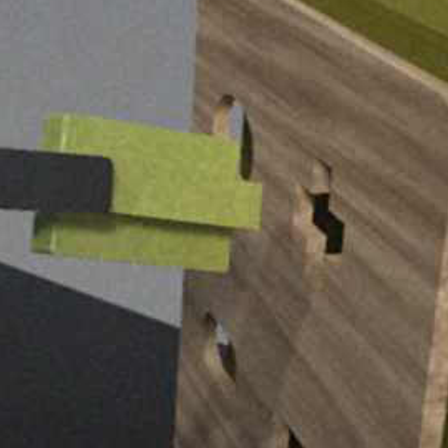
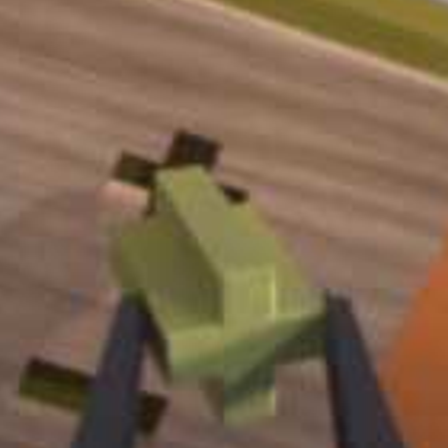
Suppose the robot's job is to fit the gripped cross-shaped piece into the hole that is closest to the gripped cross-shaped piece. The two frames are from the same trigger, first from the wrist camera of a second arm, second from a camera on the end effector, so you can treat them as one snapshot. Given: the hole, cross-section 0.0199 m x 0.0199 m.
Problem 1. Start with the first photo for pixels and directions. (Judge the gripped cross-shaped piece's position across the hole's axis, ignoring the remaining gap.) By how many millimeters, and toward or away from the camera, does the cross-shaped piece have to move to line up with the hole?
1.3 mm away from the camera.

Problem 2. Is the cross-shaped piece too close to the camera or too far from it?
Too close

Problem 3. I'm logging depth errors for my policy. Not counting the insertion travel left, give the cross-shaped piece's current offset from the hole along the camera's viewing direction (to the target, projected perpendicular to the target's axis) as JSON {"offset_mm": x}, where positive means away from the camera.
{"offset_mm": -1.3}

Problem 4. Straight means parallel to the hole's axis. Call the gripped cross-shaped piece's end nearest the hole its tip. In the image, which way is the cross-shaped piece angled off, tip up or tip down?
Tip down

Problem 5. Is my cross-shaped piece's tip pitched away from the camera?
Yes.

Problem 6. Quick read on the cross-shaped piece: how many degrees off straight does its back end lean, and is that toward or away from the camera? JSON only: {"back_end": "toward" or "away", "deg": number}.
{"back_end": "toward", "deg": 19}

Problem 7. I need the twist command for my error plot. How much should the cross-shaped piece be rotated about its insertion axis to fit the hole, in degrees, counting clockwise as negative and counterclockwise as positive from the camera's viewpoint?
-20°

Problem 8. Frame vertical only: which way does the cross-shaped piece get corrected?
Toward the bottom
